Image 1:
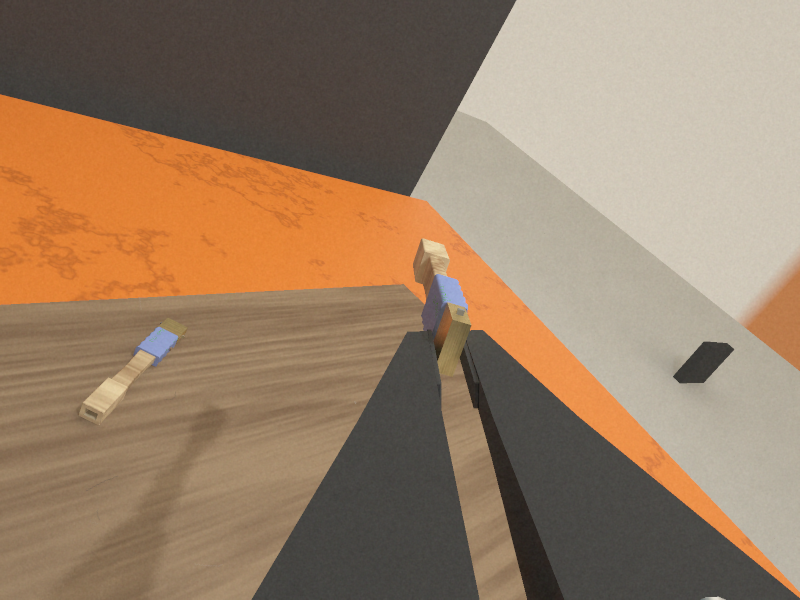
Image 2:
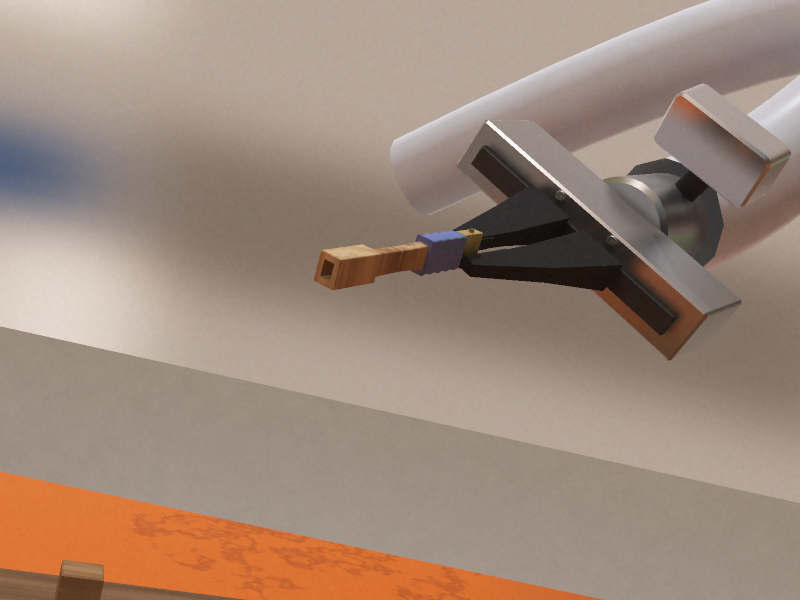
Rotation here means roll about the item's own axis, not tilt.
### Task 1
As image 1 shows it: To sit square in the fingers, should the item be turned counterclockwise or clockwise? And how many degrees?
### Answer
18° counterclockwise
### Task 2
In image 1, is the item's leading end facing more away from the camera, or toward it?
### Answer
away
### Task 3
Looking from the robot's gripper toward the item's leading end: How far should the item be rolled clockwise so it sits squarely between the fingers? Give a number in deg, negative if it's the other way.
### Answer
-18
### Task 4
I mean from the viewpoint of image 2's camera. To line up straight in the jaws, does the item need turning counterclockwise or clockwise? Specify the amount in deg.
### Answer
18° clockwise
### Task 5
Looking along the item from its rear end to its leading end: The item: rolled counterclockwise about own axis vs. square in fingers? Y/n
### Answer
no
